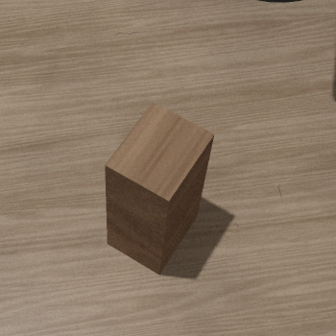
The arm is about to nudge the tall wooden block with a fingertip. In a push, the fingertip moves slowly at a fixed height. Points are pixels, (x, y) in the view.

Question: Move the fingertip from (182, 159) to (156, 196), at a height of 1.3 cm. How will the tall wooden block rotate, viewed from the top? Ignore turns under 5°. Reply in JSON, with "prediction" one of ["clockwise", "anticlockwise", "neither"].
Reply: {"prediction": "anticlockwise"}
